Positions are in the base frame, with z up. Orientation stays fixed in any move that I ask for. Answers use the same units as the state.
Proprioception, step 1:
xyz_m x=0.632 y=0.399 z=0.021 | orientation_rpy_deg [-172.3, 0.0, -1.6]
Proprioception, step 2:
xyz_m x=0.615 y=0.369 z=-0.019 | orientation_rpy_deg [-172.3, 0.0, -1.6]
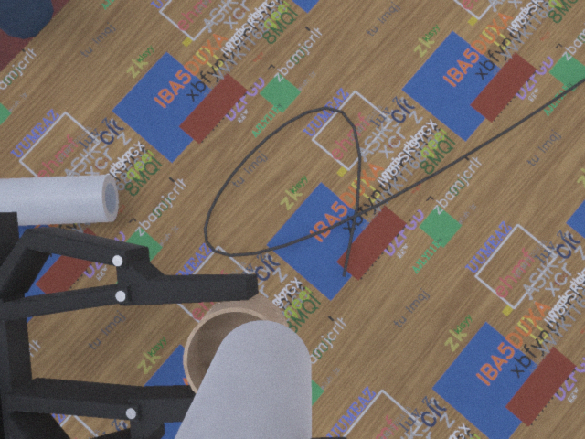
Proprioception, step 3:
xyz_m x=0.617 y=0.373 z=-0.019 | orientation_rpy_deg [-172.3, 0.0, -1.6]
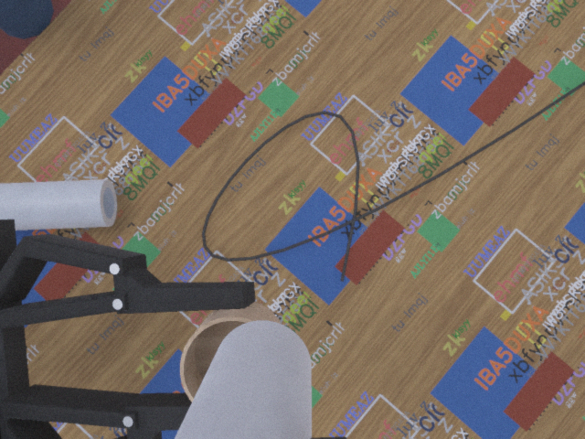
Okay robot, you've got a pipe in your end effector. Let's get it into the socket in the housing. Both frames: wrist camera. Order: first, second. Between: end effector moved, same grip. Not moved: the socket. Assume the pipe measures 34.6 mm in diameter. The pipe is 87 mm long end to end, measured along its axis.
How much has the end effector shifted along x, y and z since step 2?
x=0.002 y=0.004 z=0.000
